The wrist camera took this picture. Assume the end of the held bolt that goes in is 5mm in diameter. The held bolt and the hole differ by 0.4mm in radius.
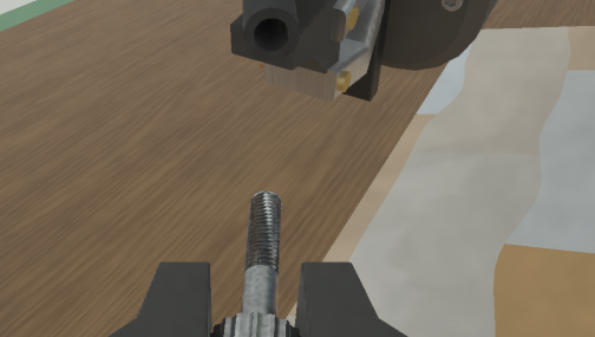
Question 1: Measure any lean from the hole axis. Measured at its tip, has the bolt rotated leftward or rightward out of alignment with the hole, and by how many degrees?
Rightward, 5°
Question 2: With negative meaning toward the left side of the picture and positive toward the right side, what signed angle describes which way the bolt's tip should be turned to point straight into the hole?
-5°
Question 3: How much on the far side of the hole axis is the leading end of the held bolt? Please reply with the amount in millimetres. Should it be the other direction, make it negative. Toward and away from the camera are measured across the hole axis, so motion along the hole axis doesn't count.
17.3
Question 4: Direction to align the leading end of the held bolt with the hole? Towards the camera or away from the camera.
towards
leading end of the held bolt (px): (266, 201)
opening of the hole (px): (271, 35)
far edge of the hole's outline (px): (272, 51)
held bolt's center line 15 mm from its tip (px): (261, 272)
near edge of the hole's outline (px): (270, 18)
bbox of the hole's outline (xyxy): [253, 18, 289, 51]
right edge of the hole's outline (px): (289, 33)
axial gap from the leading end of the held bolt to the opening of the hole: 21.2 mm
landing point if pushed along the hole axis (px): (262, 125)
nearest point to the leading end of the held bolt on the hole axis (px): (277, 106)
